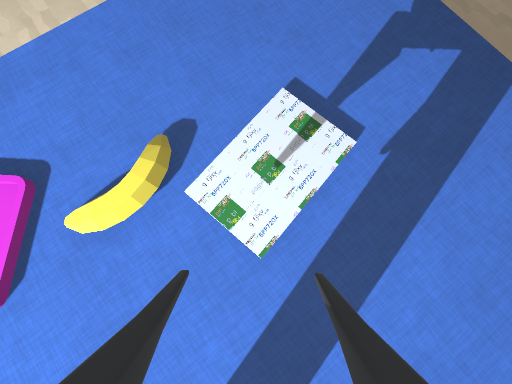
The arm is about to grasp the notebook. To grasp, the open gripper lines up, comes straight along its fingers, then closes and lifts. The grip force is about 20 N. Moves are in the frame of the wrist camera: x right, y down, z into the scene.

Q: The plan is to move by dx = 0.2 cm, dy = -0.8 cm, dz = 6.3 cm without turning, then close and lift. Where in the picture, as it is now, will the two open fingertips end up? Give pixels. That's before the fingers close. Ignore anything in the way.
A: [209, 241] and [300, 244]

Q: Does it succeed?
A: No
